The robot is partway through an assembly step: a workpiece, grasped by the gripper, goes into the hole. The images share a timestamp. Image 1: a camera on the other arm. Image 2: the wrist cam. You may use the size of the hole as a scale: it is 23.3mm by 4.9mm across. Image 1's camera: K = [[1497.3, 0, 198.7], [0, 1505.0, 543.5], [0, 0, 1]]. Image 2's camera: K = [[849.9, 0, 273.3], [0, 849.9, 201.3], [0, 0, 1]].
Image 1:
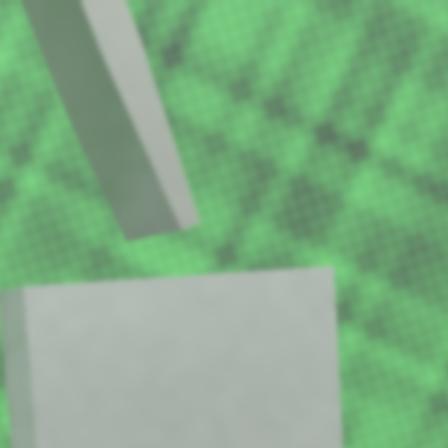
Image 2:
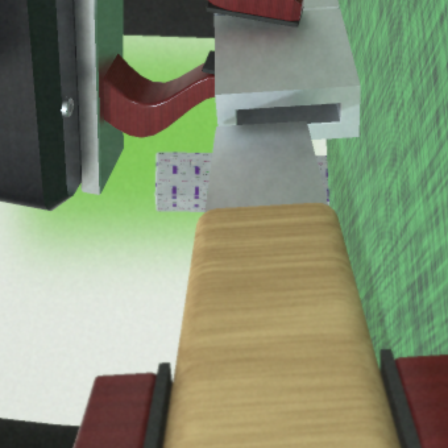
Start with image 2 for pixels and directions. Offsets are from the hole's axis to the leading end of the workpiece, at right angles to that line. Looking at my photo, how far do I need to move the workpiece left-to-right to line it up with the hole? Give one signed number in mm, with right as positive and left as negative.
+6 mm
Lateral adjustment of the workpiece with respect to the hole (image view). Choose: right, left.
Right
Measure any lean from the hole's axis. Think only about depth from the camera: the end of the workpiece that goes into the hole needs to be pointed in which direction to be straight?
Toward the camera
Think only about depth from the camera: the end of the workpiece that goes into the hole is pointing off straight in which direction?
Away from the camera
